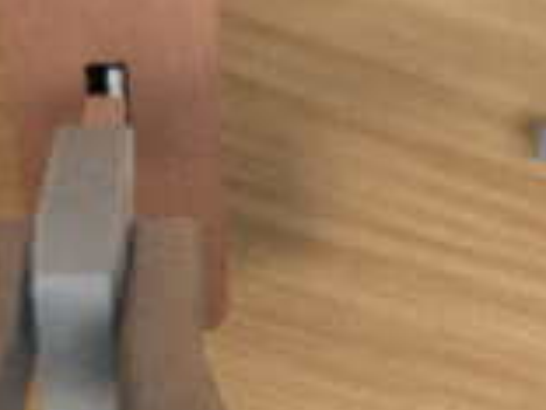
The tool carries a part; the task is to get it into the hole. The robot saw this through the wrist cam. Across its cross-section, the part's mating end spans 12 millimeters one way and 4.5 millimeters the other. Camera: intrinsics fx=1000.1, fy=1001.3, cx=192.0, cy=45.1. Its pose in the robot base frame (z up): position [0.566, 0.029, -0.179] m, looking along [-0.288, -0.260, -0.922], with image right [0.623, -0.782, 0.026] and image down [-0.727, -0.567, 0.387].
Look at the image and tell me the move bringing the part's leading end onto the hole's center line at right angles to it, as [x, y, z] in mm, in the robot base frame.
[1.3, 1.1, 0.0]

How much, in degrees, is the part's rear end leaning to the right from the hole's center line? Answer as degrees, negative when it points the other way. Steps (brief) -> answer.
Tip at (108, 143)
30 mm back along its center line: (81, 316)
If it were straight, that would be at (90, 309)
The difference has a component of 7.9 px to the left
At about 11.66 px/mm, that's 7.9 / 11.66 = 0.7 mm
Its rear end leans asin(0.7 / 30) = 1° that way, so its tip points to the right
Final answer: -1

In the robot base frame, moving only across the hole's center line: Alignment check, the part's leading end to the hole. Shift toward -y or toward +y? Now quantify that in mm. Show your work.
Move to the right ≈ -0.3 mm, along [0.52, -0.86, 0.00]
Move further from the camera ≈ -1.7 mm, along [-0.86, -0.52, 0.00]
y: -0.3 × -0.86 + -1.7 × -0.52 = 1.1 mm
Final answer: 1.1 mm +y

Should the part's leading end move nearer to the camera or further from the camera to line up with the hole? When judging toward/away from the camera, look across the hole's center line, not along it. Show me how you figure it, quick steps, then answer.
Tip at (108, 143), hole at (109, 111)
Gap along the axis ≈ 4.7 mm
Pushed straight in, it lands at (110, 124)
Its miss has a component of 12.8 px further from the camera
Scale that way ≈ 7.61 px/mm
Offset = 12.8 / 7.61 = 1.7 mm
Final answer: Nearer

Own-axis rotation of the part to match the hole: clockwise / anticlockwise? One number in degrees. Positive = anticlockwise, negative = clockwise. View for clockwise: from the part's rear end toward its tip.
3

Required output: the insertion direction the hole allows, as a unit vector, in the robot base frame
[0.00, 0.00, -1.00]

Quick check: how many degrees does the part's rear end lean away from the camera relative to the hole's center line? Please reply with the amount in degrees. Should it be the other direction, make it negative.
1

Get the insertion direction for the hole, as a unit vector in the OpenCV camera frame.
[-0.03, -0.39, 0.92]

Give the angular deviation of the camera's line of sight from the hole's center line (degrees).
27
